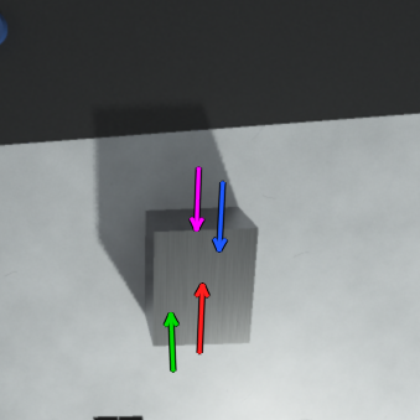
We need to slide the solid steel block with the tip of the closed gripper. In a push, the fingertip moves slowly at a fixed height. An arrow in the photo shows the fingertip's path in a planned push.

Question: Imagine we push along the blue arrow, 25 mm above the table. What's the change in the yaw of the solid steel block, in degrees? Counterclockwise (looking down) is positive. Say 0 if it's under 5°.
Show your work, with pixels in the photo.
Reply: The push goes from [222, 182] to [219, 249].
In the photo, it goes mostly down.
The center of mass is at [196, 275].
The push's line passes right of the center of mass.
Pushing down, right of the center of mass, turns it clockwise.
Answer: -7
